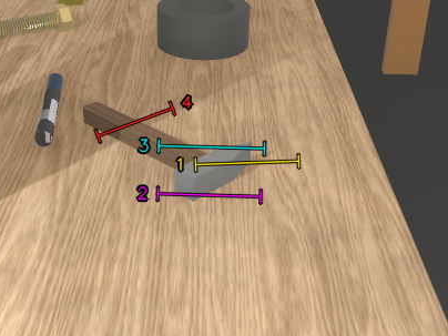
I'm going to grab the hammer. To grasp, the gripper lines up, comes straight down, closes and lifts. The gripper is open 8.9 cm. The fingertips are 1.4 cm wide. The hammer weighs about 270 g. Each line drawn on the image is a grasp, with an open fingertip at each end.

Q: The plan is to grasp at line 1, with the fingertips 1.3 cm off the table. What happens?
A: A finger hits the hammer on the way in.
